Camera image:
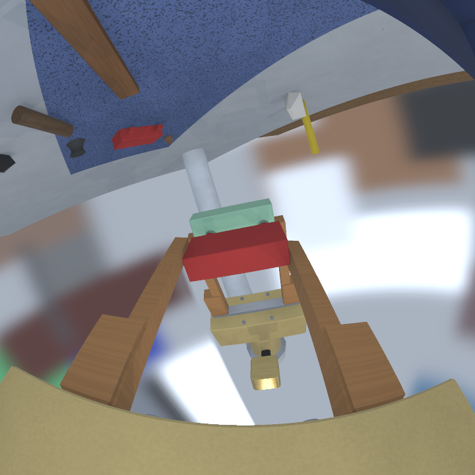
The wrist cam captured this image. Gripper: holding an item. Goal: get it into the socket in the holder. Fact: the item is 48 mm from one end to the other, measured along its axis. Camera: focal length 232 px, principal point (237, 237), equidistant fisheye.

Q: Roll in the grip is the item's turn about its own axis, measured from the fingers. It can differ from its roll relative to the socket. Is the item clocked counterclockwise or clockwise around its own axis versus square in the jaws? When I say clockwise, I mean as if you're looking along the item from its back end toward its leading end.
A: counterclockwise
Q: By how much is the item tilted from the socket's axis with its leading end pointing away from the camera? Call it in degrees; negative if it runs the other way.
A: 0.0
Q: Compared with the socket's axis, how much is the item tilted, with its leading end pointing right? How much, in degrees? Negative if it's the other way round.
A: 0.2
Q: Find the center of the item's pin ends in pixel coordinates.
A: (237, 232)
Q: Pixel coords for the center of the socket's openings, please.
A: (237, 231)
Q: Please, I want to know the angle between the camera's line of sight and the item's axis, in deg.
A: 22.4
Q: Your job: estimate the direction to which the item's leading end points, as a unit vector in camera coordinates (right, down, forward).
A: [0.01, -0.40, 0.92]
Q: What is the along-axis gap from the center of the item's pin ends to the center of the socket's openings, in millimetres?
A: 2.8
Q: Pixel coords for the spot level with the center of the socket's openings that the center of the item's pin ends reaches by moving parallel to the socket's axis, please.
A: (237, 230)
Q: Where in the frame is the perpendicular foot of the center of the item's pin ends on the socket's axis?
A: (237, 232)
